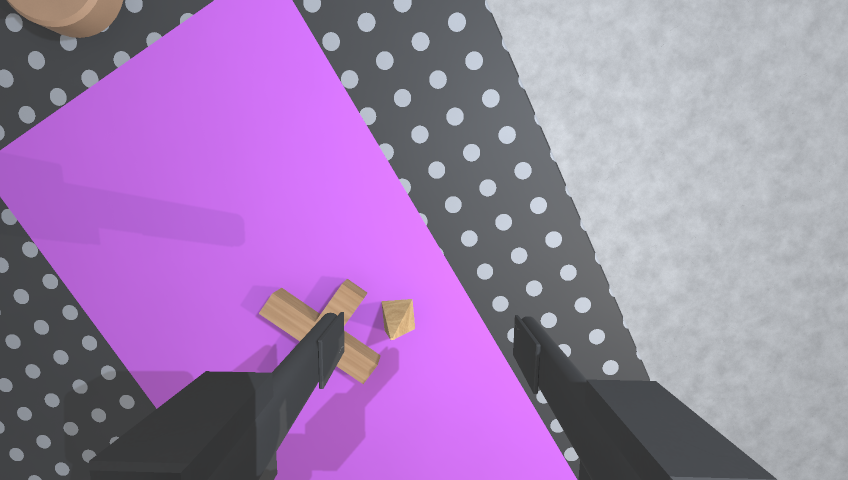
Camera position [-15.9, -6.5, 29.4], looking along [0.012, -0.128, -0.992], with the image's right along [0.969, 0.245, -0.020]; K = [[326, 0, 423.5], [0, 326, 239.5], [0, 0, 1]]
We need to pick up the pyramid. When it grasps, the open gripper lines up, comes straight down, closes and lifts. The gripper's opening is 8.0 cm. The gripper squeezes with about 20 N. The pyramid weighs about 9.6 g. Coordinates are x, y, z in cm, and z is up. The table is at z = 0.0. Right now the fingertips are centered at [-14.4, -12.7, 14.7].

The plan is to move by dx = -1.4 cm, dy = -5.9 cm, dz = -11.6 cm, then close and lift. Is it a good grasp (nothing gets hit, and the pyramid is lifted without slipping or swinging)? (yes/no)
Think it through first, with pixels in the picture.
Open fingertips: [350, 335] and [444, 337]
Their height above the table: 3.0 cm
Way in: clear.
The fingers overlap it by 2.2 cm from their tips.
Width at the pads: 1.3 cm
Once gripped, the pads press on it about 15° from head-on.
Weight: about 9.6 g
Center of mass: [396, 320], 0.2 cm horizontally from the middle of where it's gripped
The pads can hold that.
Answer: yes

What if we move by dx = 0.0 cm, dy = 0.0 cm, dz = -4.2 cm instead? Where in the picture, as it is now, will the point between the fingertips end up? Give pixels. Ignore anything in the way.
[429, 304]

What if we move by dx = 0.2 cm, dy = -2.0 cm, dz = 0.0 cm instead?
[421, 372]

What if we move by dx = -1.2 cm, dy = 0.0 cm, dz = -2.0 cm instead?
[406, 312]

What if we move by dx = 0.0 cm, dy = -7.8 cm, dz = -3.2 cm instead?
[396, 431]
